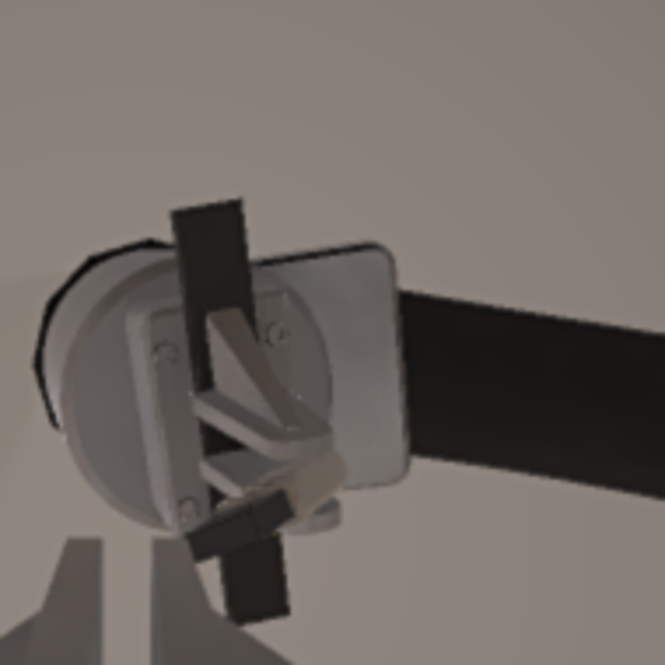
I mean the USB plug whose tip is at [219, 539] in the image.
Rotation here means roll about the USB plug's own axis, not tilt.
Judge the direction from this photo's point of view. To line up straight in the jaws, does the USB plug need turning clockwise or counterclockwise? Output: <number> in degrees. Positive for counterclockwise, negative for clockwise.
-20
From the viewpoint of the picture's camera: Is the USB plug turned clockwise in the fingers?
No
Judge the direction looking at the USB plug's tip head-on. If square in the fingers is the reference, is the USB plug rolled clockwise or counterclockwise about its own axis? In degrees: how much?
20° counterclockwise
